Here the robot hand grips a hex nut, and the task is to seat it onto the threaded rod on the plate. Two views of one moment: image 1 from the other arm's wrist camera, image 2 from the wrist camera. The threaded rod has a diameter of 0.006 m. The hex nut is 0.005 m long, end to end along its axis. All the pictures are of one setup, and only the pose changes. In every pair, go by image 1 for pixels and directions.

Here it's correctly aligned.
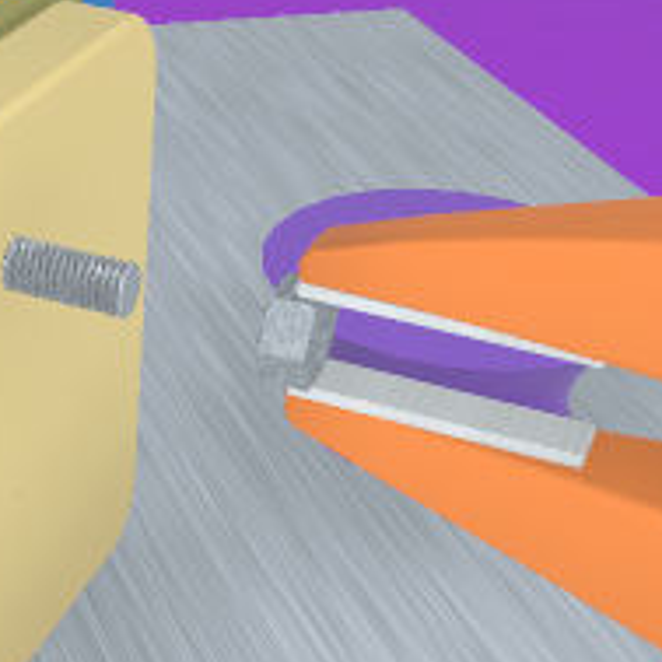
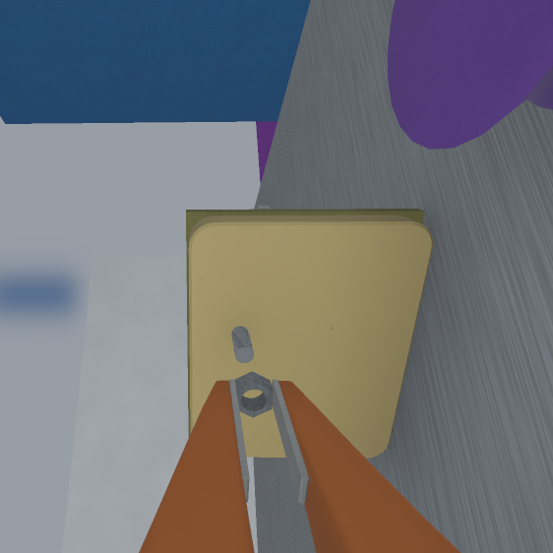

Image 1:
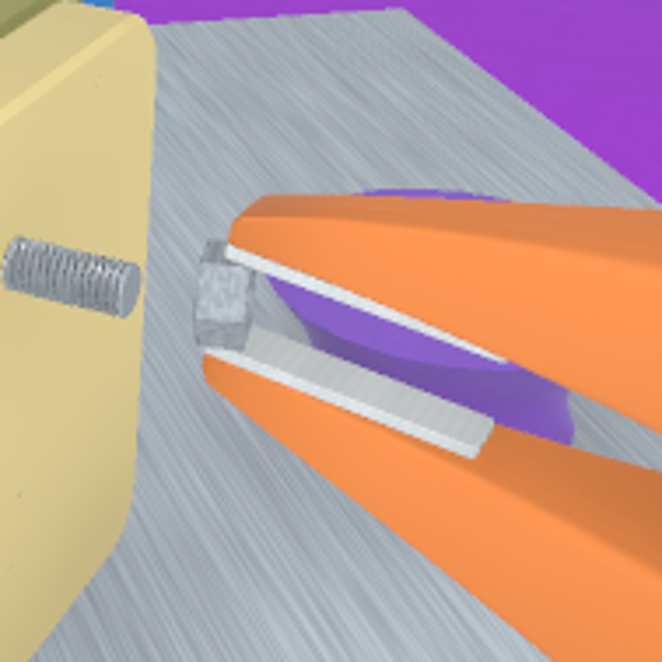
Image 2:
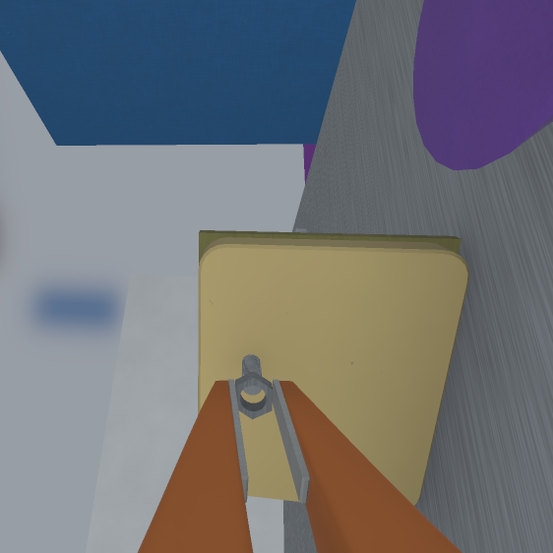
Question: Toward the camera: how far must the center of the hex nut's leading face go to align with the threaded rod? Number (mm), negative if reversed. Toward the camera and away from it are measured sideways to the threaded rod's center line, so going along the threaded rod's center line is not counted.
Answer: 2.7
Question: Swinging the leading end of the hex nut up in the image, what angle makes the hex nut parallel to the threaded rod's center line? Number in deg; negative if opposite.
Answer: 7
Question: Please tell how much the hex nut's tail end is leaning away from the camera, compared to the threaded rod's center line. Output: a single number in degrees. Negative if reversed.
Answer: 11
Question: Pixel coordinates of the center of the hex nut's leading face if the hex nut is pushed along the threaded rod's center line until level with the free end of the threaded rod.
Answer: (143, 278)
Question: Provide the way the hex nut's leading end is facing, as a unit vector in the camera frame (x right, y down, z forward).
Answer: [-0.99, -0.12, 0.12]
